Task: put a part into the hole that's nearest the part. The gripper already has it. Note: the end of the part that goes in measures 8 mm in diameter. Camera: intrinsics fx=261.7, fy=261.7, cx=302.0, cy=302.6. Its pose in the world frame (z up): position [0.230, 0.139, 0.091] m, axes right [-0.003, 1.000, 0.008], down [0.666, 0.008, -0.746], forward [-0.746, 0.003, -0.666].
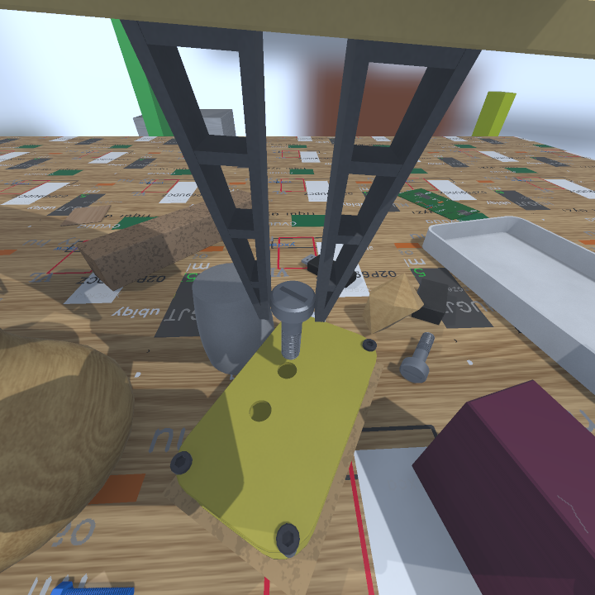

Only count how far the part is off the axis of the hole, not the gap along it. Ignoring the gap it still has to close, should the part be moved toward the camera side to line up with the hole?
Yes

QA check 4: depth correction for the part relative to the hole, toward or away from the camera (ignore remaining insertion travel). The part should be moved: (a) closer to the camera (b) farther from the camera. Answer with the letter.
a

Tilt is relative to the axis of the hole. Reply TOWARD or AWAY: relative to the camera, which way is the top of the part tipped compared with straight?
TOWARD

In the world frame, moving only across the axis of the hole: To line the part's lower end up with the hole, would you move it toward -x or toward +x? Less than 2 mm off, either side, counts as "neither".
neither

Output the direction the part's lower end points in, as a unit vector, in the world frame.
[-0.07, -0.05, -1.00]

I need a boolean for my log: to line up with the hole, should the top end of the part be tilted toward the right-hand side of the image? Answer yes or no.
no

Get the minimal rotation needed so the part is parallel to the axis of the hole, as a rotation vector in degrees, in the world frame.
[3, -4, 0]

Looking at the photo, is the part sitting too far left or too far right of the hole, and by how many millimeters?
Too far right, 1.8 mm

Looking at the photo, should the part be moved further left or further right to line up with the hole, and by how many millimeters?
Further left, 1.8 mm
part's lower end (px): (290, 352)
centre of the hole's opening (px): (287, 370)
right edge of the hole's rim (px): (296, 369)
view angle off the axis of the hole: 33.9 degrees
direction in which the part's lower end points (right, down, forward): [-0.06, 0.69, 0.72]
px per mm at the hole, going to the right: 2.2
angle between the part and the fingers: 0.0 degrees

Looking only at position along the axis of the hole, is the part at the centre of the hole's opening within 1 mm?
no
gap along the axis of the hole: 11.1 mm
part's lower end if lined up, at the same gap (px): (286, 355)
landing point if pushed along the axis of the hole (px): (291, 367)
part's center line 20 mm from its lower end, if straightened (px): (289, 319)
